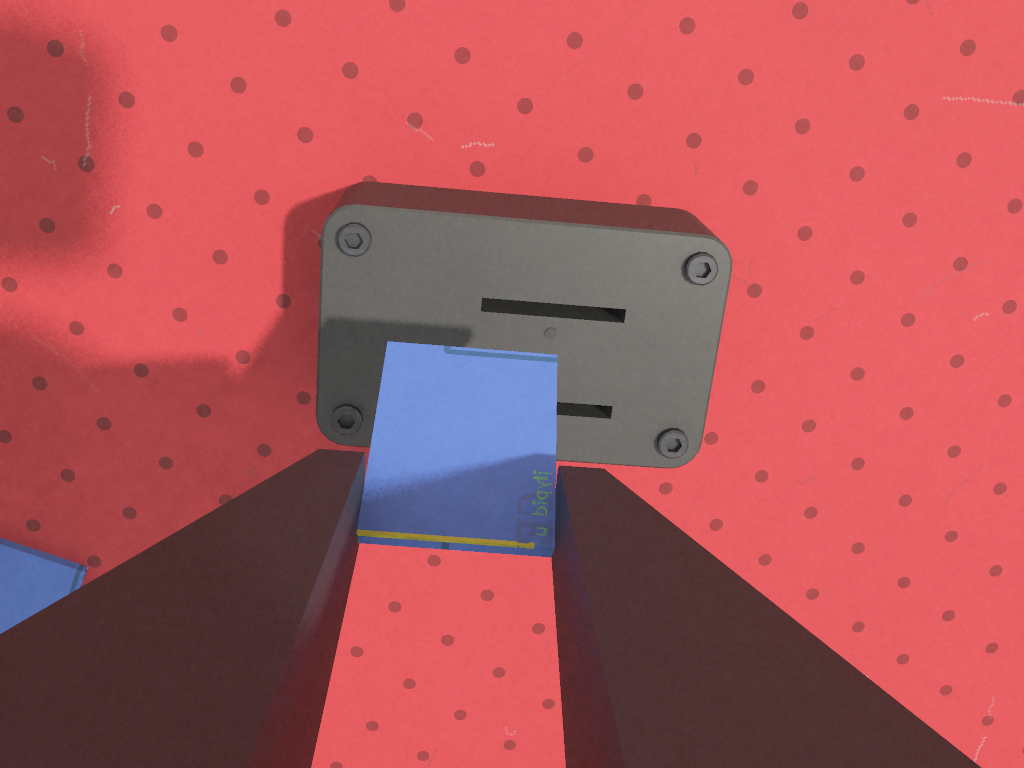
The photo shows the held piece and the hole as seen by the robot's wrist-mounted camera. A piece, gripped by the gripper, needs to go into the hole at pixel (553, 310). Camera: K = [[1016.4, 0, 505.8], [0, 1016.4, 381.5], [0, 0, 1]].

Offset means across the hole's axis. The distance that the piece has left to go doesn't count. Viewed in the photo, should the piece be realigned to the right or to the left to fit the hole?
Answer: Right
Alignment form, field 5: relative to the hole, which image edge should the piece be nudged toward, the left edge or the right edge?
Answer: Right edge
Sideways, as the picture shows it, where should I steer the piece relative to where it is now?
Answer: Further right
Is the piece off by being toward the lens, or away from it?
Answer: Toward the lens, 3.8 mm.
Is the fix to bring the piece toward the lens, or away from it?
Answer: Away from the lens, 3.8 mm.
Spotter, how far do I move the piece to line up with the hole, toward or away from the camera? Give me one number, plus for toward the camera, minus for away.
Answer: -3.8 mm
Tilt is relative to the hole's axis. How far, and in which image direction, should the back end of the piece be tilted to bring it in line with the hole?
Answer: 8.2° to the right
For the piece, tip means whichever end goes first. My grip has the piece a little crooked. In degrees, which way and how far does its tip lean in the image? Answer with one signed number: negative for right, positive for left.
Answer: -8.2°
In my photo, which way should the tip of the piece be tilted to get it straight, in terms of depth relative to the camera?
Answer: Away from the camera
